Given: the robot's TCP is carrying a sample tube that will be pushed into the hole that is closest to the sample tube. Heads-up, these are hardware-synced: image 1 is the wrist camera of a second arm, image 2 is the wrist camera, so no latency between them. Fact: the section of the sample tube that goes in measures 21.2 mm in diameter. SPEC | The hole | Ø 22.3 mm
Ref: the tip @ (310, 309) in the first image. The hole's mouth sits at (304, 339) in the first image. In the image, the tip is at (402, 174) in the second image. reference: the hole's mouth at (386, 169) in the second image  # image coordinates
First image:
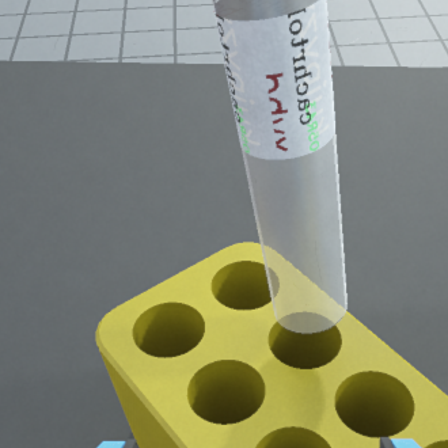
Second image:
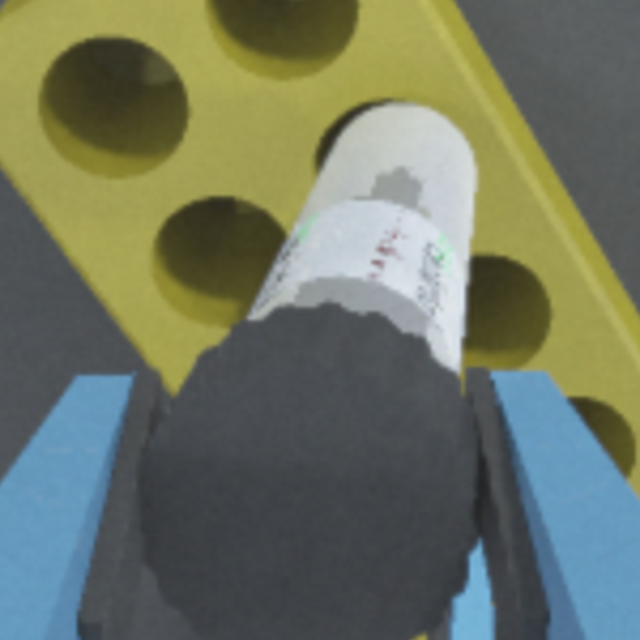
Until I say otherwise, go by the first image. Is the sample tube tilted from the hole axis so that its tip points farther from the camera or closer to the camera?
closer

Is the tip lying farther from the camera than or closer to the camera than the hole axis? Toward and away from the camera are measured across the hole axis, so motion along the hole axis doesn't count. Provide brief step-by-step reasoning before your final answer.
The first image: tip at (310, 309), hole at (304, 339)
The second image: tip at (402, 174), hole at (386, 169)
Let g be the gap along the axis, d the offset away from the first image's camera, and s the offset to the right in the first image
s ≈ 1.1 mm
In the first image it looks 8.8 mm out along the axis: 0.63 g + 0.78 d = 8.8
In the second image it looks 1.1 mm out along the axis: 0.35 g - 0.87 d + 0.33 s = 1.1
Solving: g = 10.0 mm, d = 3.2 mm
So: farther

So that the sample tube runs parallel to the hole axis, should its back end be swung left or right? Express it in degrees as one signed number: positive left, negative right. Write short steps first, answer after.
Tip at (310, 309)
50 mm back along its center line: (289, 147)
If it were straight, that would be at (321, 156)
The difference has a component of 33.5 px left
At about 4.48 px/mm, that's 33.5 / 4.48 = 7.5 mm
Its back end leans asin(7.5 / 50) = 9° that way, so its tip points right
So: -9
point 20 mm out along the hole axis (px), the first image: (307, 293)
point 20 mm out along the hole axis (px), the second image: (393, 219)
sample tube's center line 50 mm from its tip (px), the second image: (371, 283)
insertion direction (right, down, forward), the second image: [-0.02, -0.38, 0.92]
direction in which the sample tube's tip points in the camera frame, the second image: [0.11, -0.27, 0.96]
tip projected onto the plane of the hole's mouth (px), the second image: (398, 151)
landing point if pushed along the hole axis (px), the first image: (309, 331)

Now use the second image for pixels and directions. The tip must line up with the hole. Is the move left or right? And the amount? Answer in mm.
left, 2.2 mm
